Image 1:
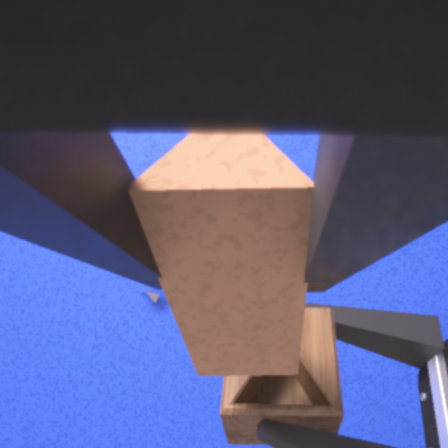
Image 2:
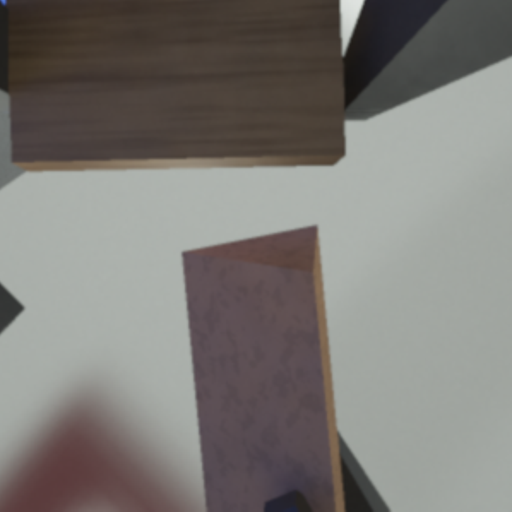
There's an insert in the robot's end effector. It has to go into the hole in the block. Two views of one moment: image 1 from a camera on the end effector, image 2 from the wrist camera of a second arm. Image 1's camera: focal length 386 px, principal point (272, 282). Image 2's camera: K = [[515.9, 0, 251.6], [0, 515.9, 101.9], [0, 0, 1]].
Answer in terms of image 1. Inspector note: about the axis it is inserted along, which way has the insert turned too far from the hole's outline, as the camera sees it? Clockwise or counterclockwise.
counterclockwise

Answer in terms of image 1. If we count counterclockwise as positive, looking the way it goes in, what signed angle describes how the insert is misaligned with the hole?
1.9°

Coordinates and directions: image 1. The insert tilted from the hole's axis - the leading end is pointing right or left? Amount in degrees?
right, 0.5 degrees

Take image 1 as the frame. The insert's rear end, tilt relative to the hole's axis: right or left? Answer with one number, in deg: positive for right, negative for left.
-0.5

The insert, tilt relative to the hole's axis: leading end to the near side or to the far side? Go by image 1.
far side

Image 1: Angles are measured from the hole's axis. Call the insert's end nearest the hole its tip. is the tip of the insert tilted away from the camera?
yes
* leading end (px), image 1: (248, 349)
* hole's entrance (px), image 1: (282, 377)
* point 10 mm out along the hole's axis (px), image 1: (282, 367)
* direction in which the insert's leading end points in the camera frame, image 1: [0.01, 0.60, 0.80]
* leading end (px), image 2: (269, 247)
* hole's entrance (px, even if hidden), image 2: (259, 152)
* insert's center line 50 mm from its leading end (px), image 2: (288, 441)
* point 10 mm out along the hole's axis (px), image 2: (261, 196)
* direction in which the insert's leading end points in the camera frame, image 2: [-0.09, -1.00, 0.00]
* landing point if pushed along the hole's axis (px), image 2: (266, 145)
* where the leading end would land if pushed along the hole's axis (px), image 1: (251, 377)

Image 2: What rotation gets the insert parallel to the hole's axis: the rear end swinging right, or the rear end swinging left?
left

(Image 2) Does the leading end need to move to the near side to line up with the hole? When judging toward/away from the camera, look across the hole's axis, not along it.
yes

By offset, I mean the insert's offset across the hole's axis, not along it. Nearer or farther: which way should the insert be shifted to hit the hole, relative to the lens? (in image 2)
Nearer
